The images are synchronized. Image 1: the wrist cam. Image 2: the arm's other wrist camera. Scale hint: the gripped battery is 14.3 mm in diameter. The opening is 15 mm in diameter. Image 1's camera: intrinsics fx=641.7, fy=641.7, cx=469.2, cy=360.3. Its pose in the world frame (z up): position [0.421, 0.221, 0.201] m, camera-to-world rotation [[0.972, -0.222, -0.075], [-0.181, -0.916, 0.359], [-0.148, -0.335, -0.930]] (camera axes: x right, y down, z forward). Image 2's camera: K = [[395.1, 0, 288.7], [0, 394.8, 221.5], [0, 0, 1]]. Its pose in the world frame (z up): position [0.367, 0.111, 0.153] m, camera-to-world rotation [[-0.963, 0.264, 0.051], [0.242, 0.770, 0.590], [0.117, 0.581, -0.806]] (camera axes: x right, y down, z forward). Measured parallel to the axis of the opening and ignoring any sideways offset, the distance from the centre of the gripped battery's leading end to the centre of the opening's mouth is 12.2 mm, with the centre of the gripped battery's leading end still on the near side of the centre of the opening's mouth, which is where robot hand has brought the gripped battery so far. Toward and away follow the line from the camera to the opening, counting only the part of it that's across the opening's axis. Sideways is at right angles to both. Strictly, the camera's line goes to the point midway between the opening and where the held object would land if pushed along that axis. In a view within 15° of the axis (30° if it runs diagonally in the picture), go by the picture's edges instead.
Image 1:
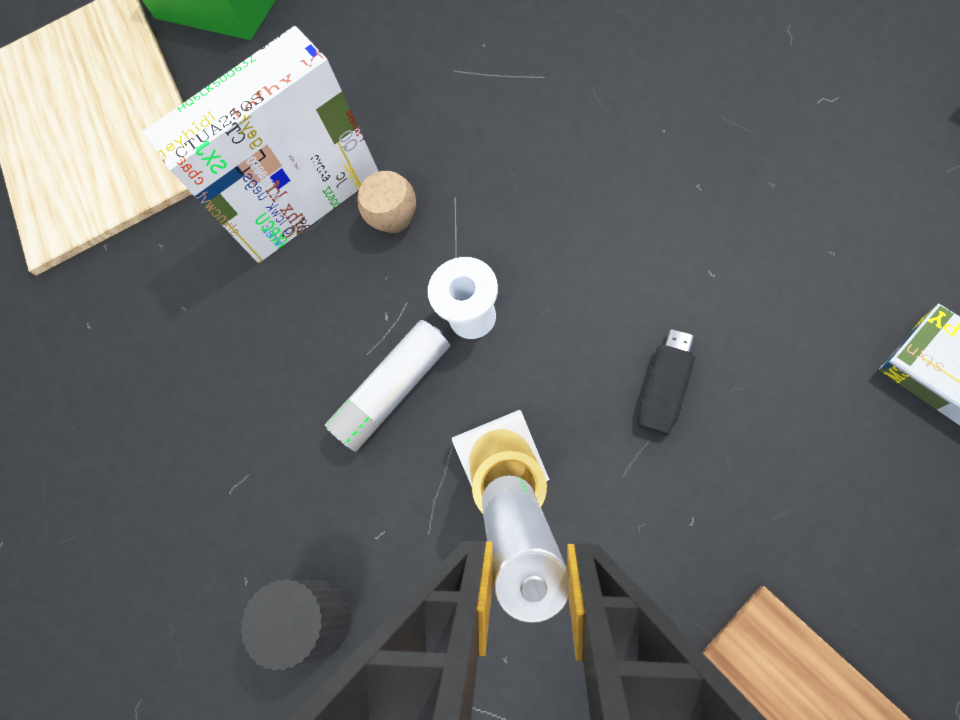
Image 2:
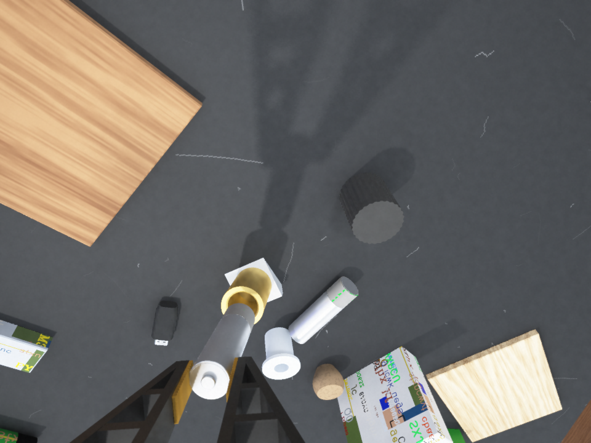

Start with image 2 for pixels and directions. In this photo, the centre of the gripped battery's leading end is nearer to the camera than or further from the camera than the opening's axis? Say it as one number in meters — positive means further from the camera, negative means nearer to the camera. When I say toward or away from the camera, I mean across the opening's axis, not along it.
-0.0007
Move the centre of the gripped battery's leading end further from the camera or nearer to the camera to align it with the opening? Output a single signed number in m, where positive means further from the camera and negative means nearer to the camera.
0.0007
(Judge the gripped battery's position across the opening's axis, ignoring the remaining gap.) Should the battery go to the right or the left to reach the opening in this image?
The left
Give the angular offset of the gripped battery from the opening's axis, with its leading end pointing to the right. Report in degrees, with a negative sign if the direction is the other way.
0
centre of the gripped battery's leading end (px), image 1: (508, 501)
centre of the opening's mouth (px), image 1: (509, 487)
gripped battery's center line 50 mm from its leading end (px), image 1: (533, 586)
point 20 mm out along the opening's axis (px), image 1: (516, 511)
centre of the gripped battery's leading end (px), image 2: (239, 317)
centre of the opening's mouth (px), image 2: (242, 306)
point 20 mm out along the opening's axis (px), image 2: (233, 325)
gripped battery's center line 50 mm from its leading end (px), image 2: (208, 380)
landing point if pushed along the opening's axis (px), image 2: (245, 306)
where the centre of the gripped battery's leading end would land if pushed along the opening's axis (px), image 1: (504, 488)
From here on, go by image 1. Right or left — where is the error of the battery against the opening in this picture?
Left
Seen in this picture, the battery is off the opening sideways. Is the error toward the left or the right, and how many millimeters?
Toward the left, 1.3 mm
